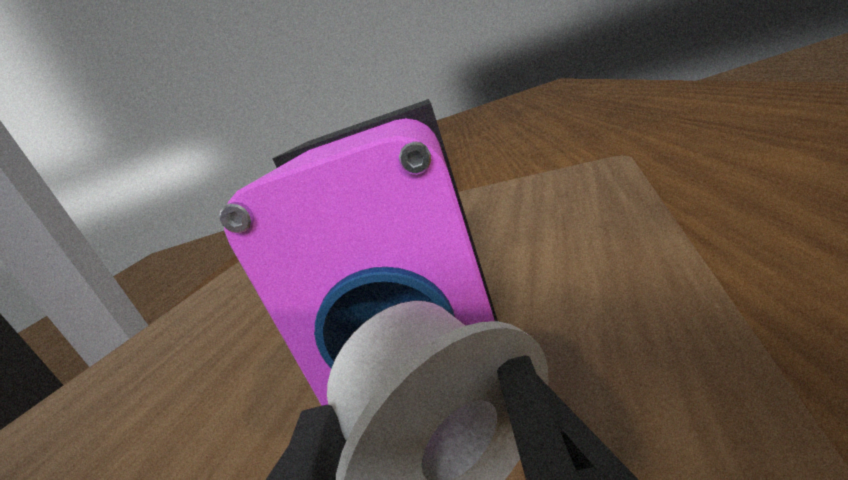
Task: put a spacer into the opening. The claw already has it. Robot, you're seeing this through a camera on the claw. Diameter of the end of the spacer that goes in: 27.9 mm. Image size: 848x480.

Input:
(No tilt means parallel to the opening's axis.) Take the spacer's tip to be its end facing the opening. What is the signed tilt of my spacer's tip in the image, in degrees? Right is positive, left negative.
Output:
-32°
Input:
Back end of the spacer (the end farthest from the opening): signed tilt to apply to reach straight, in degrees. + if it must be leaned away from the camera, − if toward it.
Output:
5°
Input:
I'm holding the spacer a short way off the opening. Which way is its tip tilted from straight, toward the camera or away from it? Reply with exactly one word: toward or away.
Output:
away
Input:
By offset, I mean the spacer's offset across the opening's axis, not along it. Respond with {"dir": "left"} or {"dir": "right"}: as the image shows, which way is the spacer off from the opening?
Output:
{"dir": "right"}
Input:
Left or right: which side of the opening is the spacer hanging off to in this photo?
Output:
right
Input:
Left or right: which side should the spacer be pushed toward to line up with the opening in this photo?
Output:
left
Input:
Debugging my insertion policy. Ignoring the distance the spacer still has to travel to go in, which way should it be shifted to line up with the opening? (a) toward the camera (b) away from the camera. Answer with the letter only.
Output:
b
